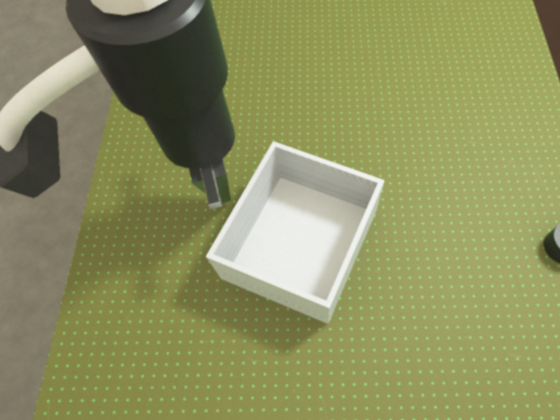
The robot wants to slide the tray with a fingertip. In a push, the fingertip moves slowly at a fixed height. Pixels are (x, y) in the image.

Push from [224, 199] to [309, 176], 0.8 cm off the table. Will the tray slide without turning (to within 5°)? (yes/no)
no
